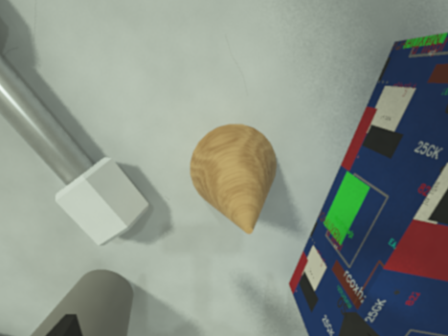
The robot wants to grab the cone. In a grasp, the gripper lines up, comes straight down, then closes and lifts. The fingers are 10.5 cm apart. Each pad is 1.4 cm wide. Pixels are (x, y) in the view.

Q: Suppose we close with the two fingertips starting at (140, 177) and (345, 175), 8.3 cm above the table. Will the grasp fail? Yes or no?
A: Yes
